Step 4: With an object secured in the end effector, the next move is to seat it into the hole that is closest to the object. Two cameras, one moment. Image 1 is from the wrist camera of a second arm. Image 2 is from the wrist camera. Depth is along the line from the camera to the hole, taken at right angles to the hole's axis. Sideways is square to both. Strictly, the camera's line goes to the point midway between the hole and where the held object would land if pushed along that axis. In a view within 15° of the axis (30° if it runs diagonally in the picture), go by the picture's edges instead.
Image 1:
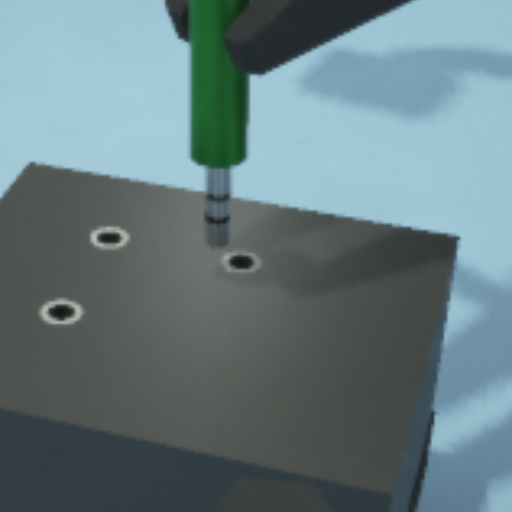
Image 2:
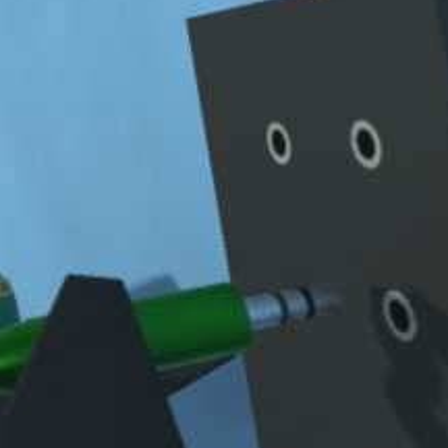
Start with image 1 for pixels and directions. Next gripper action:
Move the object 3.5 mm right and 3.6 mm to the far side. Then slide it straight in.
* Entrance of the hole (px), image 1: [241, 262]
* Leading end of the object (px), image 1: [217, 244]
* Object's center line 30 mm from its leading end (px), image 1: [220, 43]
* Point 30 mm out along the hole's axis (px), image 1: [252, 71]
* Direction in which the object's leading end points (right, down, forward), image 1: [0.01, 0.84, 0.54]
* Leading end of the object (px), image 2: [336, 296]
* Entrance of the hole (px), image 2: [399, 315]
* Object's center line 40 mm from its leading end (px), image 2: [20, 358]
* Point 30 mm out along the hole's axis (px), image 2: [168, 372]
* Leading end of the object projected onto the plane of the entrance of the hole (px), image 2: [372, 288]
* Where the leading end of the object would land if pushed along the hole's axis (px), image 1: [215, 274]
